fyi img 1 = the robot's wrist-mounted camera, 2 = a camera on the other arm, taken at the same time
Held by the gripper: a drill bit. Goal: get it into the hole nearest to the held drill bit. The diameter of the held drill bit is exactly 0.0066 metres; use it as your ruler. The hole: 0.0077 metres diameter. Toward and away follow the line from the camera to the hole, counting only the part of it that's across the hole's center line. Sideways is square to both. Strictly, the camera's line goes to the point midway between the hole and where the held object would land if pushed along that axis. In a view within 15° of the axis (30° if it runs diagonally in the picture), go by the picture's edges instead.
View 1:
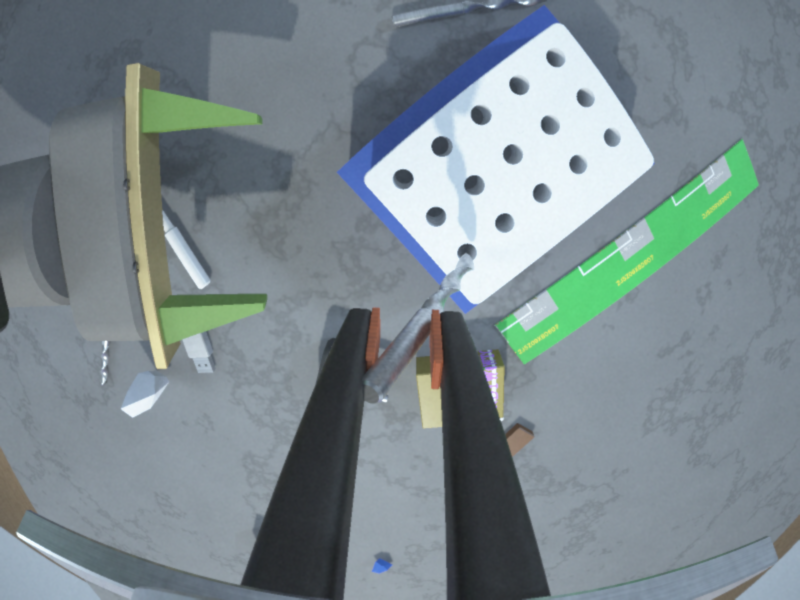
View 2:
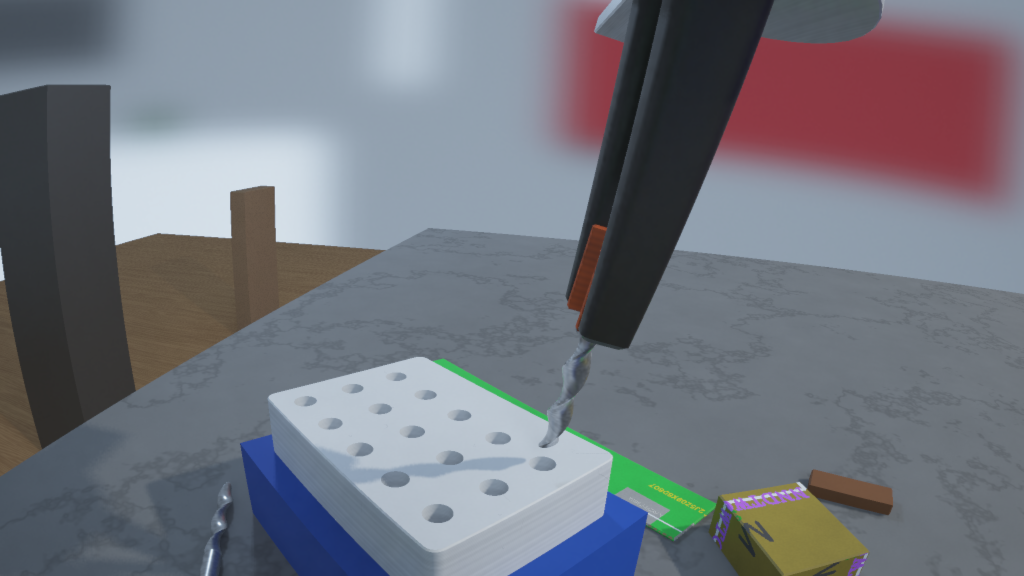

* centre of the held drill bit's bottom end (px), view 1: x=469, y=261
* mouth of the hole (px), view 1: x=467, y=253
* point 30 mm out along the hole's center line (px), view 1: x=478, y=281
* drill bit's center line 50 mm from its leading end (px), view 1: x=414, y=334
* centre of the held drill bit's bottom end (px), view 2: x=548, y=442
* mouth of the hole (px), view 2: x=542, y=463
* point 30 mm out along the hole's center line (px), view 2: x=551, y=364
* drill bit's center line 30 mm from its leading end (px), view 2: x=576, y=367
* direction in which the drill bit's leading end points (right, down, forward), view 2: [-0.18, 0.77, 0.62]
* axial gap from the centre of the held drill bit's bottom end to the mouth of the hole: 7 mm
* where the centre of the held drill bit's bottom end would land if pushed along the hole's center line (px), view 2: x=546, y=463
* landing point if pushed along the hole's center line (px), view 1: x=466, y=255
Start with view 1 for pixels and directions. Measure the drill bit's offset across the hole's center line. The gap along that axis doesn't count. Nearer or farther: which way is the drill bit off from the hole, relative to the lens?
Farther
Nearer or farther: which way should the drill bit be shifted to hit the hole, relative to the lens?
Nearer
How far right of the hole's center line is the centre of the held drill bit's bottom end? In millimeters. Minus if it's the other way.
0
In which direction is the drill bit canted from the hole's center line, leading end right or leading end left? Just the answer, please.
right
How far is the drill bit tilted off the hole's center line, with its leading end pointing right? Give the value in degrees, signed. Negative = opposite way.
+24
